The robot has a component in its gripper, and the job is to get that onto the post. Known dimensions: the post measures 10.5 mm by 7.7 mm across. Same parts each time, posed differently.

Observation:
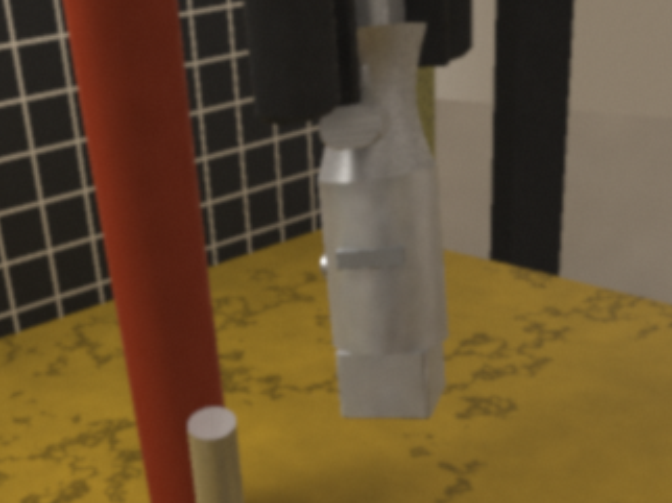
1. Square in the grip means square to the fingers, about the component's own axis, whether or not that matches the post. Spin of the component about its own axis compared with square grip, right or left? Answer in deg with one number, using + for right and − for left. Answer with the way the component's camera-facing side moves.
18.9
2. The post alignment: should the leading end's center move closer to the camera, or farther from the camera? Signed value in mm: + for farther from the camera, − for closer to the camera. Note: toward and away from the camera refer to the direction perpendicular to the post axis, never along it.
6.3
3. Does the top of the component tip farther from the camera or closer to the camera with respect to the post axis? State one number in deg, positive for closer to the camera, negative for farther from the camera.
-9.5
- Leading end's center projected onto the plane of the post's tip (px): [395, 433]

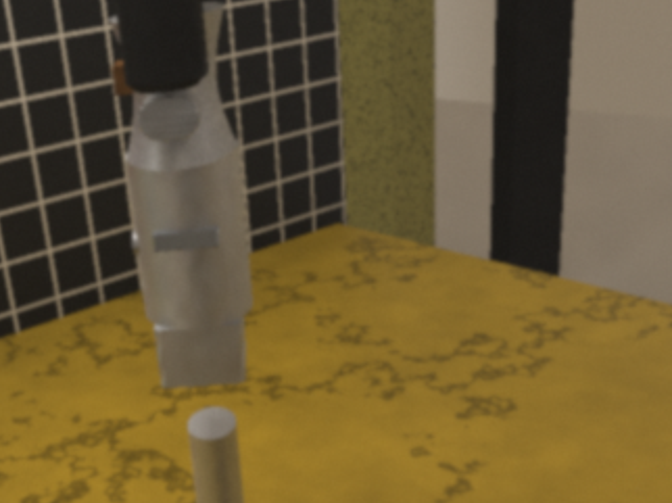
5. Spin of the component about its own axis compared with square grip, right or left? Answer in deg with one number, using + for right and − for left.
0.0
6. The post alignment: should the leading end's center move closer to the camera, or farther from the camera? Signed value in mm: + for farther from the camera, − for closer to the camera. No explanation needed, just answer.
0.0
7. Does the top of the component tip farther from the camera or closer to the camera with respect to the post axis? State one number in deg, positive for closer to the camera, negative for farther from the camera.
0.0
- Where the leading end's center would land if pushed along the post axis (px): [211, 422]
